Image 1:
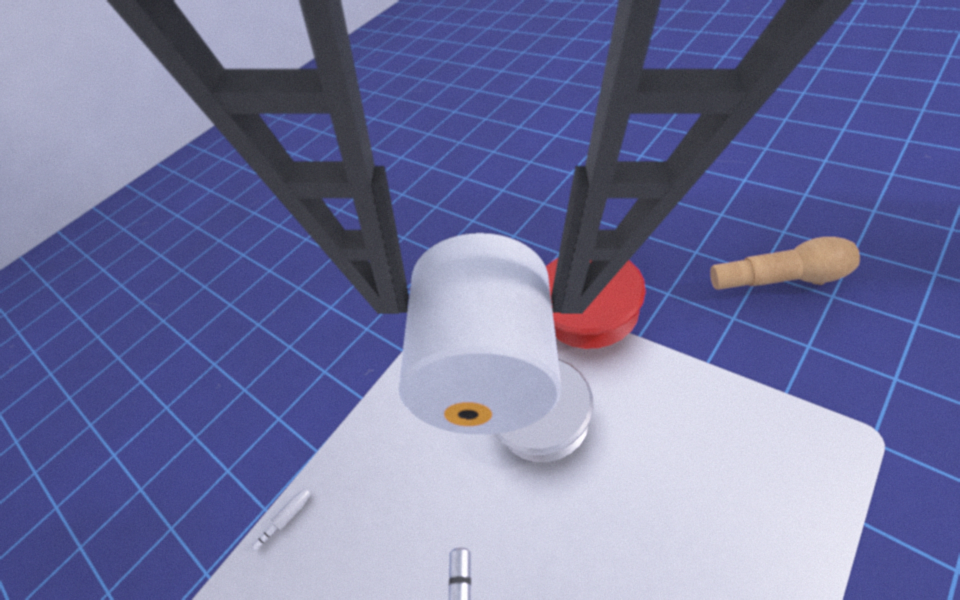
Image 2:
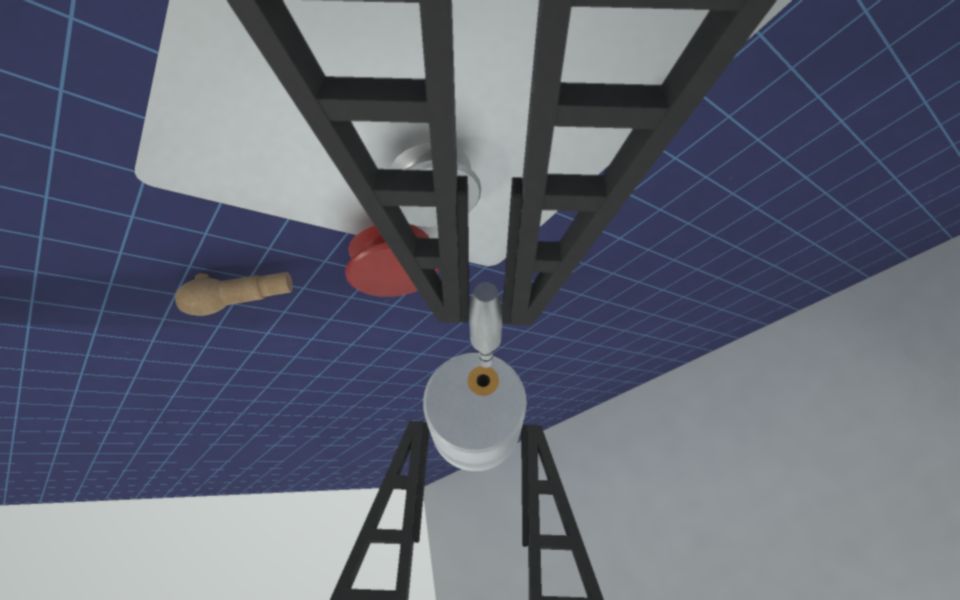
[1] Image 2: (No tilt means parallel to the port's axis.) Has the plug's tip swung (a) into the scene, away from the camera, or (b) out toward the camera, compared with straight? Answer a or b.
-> b
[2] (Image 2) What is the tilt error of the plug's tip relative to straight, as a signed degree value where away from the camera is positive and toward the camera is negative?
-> -2°
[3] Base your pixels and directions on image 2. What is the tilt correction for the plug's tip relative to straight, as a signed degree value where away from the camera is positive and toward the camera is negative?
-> +2°
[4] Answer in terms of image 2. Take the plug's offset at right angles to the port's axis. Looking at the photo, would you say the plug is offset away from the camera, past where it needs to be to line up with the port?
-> No
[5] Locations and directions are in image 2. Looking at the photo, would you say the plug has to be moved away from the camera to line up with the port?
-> Yes
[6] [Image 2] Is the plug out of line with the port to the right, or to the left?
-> right
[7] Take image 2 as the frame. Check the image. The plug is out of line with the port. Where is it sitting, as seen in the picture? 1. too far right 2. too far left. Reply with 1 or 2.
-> 1
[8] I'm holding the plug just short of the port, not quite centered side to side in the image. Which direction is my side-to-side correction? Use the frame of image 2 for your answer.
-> Leftward.
